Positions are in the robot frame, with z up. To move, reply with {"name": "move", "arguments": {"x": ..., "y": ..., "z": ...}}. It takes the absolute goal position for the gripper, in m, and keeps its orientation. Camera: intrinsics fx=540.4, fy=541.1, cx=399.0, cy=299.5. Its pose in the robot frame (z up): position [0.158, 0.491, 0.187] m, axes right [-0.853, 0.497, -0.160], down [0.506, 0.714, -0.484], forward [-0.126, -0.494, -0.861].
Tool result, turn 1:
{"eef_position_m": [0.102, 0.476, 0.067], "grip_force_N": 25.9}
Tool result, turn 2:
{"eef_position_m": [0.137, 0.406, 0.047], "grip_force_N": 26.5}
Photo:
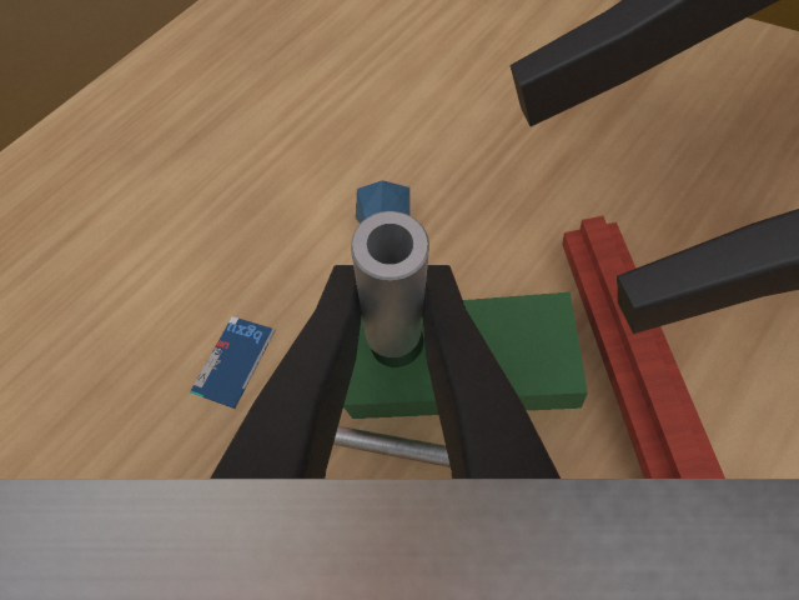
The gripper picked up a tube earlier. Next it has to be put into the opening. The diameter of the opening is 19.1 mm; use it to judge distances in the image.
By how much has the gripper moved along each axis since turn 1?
[0.035, -0.070, -0.020]
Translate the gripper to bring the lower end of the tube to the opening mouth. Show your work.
Now at [0.137, 0.406, 0.047]
Move by [0.000, 0.000, -0.009]
x: 0.137 + 0.000 = 0.137
y: 0.406 + 0.000 = 0.406
z: 0.047 - 0.009 = 0.038
=> {"name": "move", "arguments": {"x": 0.137, "y": 0.406, "z": 0.038}}
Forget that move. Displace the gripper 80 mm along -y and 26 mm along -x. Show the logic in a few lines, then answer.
Now at [0.137, 0.406, 0.047]
Move by [-0.026, -0.080, 0.000]
x: 0.137 - 0.026 = 0.111
y: 0.406 - 0.080 = 0.326
z: 0.047 + 0.000 = 0.047
=> {"name": "move", "arguments": {"x": 0.111, "y": 0.326, "z": 0.047}}
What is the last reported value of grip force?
26.5 N
